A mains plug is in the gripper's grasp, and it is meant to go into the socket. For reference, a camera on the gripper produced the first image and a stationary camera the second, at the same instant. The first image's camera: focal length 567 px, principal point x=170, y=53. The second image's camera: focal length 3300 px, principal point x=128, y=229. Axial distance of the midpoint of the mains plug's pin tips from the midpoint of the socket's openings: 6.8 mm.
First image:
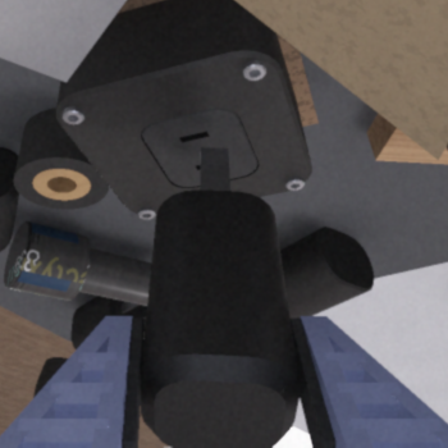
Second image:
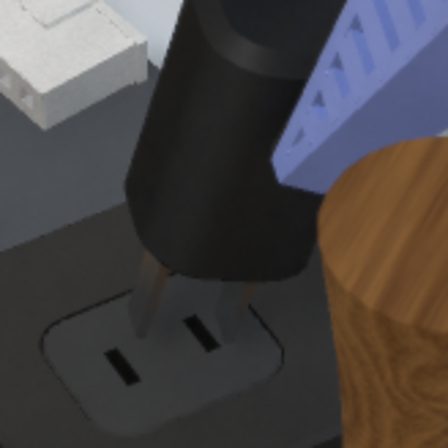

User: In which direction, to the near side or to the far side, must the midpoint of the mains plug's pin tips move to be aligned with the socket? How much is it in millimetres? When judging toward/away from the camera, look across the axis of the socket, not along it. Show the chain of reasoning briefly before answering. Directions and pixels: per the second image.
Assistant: The second image: leading end at x=179, y=326, socket at x=162, y=350
The first image: leading end at x=213, y=170, socket at x=202, y=151
Let g be the gap along the axis, d the offset away from the second image's camera, and s the offset to the right in the second image
s ≈ 2.4 mm
In the second image it looks 3.2 mm out along the axis: 0.66 g + 0.75 d = 3.2
In the first image it looks 4.5 mm out along the axis: 0.82 g - 0.16 d - 0.55 s = 4.5
Solving: g = 6.8 mm, d = -1.7 mm
=> far side, 1.7 mm
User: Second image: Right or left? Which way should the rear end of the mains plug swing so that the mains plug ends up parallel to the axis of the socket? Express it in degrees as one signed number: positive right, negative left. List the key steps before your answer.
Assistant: Leading end at x=179, y=326
50 mm back along its center line: x=279, y=41
If it were straight, that would be at x=185, y=61
The difference has a component of 94.5 px right
At about 7.87 px/mm, that's 94.5 / 7.87 = 12.0 mm
Its rear end leans asin(12.0 / 50) = 14° that way, so its leading end points left
=> -14
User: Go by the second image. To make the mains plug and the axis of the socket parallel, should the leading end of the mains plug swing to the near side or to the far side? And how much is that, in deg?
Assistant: far side, 7°
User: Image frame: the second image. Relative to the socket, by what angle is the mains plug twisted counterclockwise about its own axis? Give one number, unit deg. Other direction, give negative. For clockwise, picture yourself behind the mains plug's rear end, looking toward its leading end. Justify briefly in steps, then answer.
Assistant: Across its leading end, its midline runs from x=130, y=323 to x=228, y=329
Matched to the socket, that would run from x=136, y=335 to x=222, y=317
So it's rolled about 19° clockwise
=> -19
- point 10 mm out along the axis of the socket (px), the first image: x=204, y=186
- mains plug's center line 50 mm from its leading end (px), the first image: x=217, y=381
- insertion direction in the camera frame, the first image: [-0.02, -0.70, 0.71]
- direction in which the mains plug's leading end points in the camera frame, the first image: [0.05, -0.50, 0.87]
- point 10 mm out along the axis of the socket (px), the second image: x=162, y=301
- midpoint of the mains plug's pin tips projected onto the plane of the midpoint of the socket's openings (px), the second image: x=179, y=359
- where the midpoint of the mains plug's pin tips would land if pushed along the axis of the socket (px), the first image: x=211, y=146
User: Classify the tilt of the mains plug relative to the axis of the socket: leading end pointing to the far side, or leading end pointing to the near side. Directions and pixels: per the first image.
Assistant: far side
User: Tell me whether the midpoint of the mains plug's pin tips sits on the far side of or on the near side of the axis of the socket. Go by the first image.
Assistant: near side
